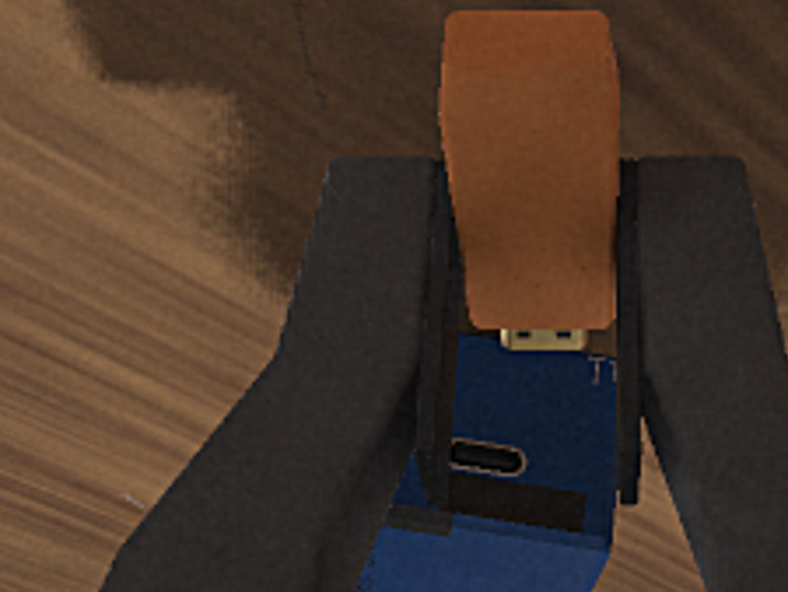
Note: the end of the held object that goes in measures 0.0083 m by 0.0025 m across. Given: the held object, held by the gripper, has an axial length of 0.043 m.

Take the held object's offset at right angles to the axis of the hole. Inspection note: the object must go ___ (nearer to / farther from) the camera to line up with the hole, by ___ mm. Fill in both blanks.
Nearer to, 1.6 mm
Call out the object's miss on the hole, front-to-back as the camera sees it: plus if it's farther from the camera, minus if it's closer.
+1.6 mm
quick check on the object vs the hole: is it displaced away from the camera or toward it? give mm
away from the camera, 1.6 mm
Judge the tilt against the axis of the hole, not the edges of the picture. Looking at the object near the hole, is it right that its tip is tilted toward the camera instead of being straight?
No
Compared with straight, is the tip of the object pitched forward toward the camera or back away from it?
The tip is pitched back away from the camera.
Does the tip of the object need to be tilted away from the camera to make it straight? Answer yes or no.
no
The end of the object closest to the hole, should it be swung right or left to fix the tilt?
It should be swung left.
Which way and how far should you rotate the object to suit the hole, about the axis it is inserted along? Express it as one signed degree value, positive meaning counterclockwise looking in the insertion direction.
-6°
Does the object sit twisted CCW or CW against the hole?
It sits twisted 6° CCW.
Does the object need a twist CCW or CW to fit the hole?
It needs a 6° twist CW.
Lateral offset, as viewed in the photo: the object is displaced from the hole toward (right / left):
Right
